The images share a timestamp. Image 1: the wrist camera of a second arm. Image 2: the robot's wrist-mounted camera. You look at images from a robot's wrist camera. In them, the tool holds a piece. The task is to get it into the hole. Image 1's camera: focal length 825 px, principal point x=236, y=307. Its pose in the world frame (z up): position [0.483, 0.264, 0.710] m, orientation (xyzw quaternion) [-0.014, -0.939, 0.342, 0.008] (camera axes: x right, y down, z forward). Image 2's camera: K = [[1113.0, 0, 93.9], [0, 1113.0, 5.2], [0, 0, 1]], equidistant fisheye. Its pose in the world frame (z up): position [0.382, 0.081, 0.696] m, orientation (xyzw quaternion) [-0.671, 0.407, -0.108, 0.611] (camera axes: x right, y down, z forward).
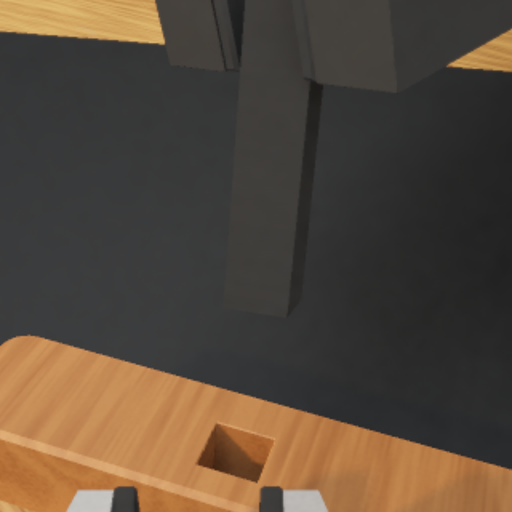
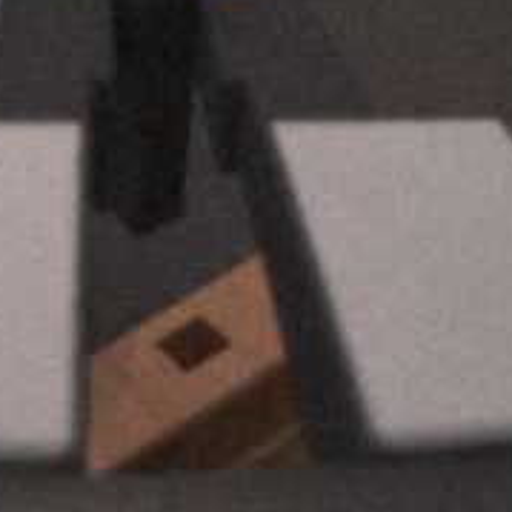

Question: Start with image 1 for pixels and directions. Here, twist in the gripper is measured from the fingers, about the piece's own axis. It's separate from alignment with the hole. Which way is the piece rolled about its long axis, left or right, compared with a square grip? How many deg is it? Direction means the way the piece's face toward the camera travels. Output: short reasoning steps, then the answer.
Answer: Across its tip, its midline runs from x=232, y=298 to x=294, y=308
Square in the fingers, that would run from x=241, y=294 to x=286, y=312
So it's rolled about 31° right
=> Right, 31 degrees
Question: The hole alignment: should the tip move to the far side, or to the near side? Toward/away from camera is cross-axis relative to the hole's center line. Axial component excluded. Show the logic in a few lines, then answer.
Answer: Image 1: tip at x=263, y=303, hole at x=236, y=451
Image 2: tip at x=143, y=209, hole at x=192, y=343
Let g be the gap along the axis, d the offset away from image 1's camera, and s the offset to the right in image 1
s ≈ 1.1 mm
In image 1 it looks 18.9 mm out along the axis: 0.7 g + 0.72 d = 18.9
In image 2 it looks 20.7 mm out along the axis: 0.71 g - 0.57 d - 0.41 s = 20.7
Solving: g = 28.6 mm, d = -1.5 mm
=> Far side
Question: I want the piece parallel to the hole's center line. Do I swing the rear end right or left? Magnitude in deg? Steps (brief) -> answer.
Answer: Tip at x=263, y=303
30 mm back along its center line: x=284, y=60
If it were straight, that would be at x=292, y=76
The difference has a component of 9.9 px left
At about 8.93 px/mm, that's 9.9 / 8.93 = 1.1 mm
Its rear end leans asin(1.1 / 30) = 2° that way, so its tip points right
=> Right, 2 degrees
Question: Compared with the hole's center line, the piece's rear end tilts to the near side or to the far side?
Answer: Far side
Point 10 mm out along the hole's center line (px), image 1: x=242, y=401
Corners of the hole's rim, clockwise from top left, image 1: x=217, y=422, x=274, y=439, x=257, y=482, x=196, y=463
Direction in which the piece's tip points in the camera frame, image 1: [-0.07, 0.95, 0.31]
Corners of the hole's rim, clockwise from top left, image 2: x=153, y=343, x=200, y=314, x=233, y=343, x=185, y=374
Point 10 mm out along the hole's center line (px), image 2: x=181, y=300
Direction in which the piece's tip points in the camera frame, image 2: [0.00, 0.78, 0.63]
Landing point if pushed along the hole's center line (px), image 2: x=181, y=343
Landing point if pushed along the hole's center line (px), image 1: x=243, y=459
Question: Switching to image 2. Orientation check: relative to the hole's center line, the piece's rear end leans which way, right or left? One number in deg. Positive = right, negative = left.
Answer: +12
